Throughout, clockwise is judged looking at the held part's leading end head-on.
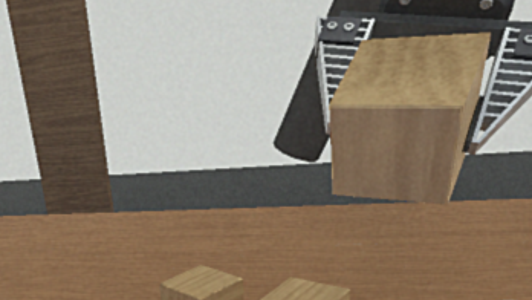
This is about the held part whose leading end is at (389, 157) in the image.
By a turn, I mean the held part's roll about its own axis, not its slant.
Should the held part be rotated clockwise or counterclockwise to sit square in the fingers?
Clockwise
